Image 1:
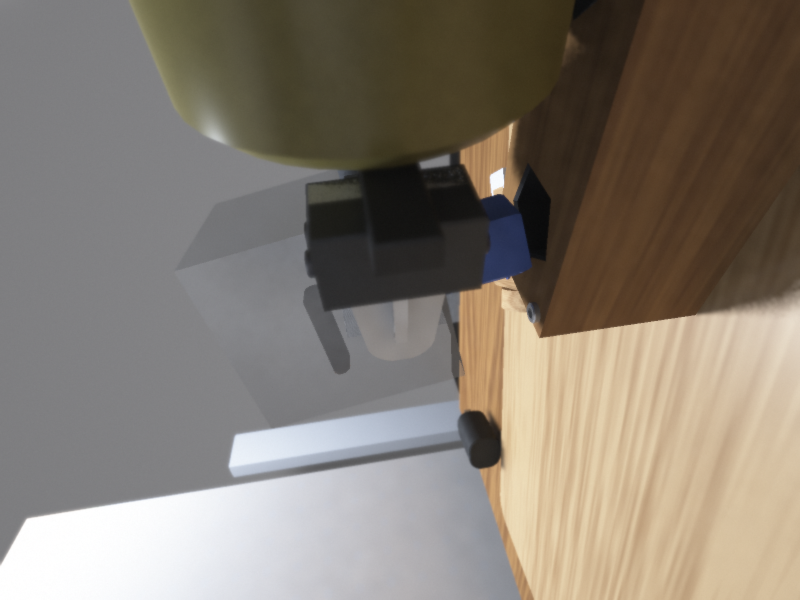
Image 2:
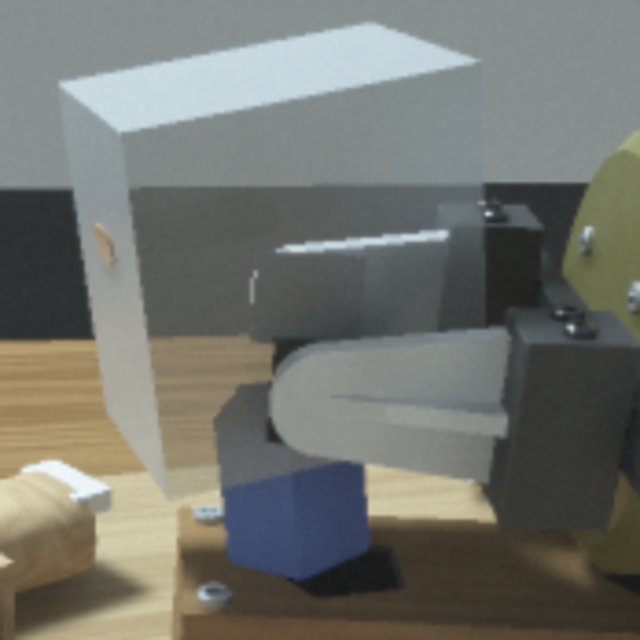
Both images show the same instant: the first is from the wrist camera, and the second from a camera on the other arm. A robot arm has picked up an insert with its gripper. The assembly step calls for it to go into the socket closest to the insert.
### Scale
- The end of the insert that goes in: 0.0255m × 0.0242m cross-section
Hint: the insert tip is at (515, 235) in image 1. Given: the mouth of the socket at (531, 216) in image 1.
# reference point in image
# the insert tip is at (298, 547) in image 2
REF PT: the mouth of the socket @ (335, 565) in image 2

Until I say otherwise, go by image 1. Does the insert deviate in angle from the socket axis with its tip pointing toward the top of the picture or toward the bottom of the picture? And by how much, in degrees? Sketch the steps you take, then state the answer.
Tip at (515, 235)
50 mm back along its center line: (352, 282)
If it were straight, that would be at (345, 258)
The difference has a component of 25.9 px toward the bottom of the picture
At about 3.44 px/mm, that's 25.9 / 3.44 = 7.5 mm
Its rear end leans asin(7.5 / 50) = 9° that way, so its tip points toward the top of the picture
So: 9° up

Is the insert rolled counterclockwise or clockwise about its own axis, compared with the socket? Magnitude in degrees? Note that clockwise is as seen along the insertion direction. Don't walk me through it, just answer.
15° counterclockwise

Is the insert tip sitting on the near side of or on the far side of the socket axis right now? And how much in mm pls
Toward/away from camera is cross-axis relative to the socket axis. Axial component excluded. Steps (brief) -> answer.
Image 1: tip at (515, 235), socket at (531, 216)
Image 2: tip at (298, 547), socket at (335, 565)
Let g be the gap along the axis, d the offset away from image 1's camera, and s the offset downward in image 1
s ≈ 5.0 mm
In image 1 it looks 4.7 mm out along the axis: 0.93 g + 0.36 d - 0.01 s = 4.7
In image 2 it looks -7.0 mm across the axis (right is positive): -0.76 d - 0.65 s = -7.0
Solving: g = 3.2 mm, d = 4.9 mm
So: 4.9 mm to the far side

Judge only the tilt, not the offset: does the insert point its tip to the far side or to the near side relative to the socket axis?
near side

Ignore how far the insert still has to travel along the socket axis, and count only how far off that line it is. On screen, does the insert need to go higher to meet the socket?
Yes

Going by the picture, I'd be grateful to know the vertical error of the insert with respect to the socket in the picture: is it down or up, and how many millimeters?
Down, 5.0 mm
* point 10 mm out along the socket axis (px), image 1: (496, 220)
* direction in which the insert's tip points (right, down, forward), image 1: [0.96, -0.27, -0.04]
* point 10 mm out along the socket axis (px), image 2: (341, 515)
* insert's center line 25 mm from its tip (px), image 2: (287, 421)
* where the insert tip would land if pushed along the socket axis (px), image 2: (297, 562)
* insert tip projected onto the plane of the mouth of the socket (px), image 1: (526, 234)

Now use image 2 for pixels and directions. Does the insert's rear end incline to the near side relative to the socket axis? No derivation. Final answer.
yes

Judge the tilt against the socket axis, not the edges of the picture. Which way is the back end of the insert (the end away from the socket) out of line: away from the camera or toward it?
Toward it
